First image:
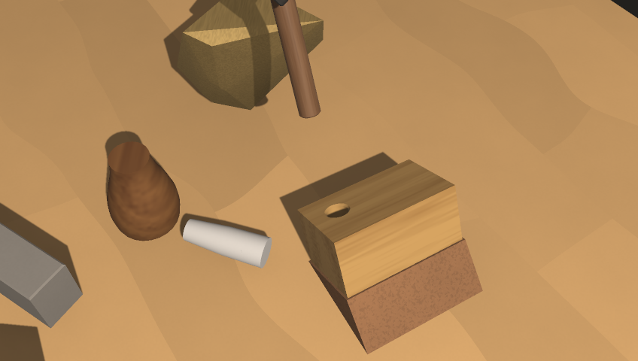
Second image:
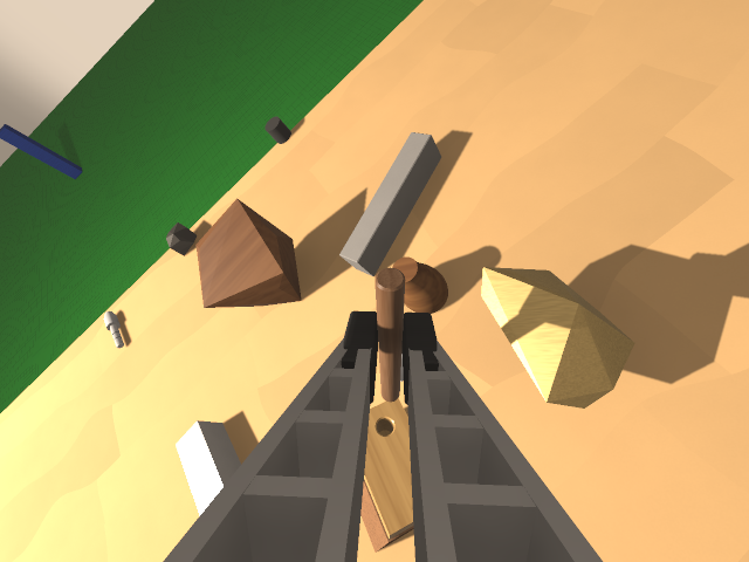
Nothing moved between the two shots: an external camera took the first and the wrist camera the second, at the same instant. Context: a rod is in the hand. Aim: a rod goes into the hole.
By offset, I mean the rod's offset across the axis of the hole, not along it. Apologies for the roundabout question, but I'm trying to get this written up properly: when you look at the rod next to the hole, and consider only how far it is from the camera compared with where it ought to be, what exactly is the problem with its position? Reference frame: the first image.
It's too far from the camera
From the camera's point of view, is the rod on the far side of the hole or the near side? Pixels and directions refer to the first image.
The far side
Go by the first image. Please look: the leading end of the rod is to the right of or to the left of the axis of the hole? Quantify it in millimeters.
left, 1 mm
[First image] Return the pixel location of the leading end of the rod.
(310, 114)
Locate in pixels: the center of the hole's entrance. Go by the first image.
(337, 210)
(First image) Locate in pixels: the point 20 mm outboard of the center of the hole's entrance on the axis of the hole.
(326, 163)
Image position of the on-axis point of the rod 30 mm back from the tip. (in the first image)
(290, 30)
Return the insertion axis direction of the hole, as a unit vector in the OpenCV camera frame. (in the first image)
[0.21, 0.86, 0.47]
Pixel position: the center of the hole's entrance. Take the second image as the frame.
(385, 426)
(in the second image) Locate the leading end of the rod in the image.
(390, 393)
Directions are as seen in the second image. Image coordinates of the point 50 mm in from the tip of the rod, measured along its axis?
(390, 331)
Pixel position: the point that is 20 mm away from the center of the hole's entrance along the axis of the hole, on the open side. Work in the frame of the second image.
(385, 412)
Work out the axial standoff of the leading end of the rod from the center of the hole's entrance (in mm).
39 mm
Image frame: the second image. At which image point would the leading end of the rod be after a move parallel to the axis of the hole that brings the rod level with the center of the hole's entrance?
(389, 423)
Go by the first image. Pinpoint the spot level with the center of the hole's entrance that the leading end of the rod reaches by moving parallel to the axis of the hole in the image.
(333, 208)
